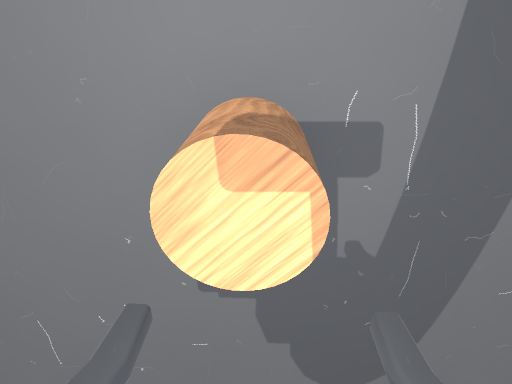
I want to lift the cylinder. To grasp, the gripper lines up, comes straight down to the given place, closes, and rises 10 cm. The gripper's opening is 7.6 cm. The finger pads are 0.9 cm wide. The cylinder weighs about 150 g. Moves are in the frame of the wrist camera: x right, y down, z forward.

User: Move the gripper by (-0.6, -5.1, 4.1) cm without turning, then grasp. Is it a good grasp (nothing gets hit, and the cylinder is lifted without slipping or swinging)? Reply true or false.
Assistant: true

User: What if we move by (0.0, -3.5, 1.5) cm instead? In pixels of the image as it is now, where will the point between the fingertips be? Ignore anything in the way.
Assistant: (259, 213)
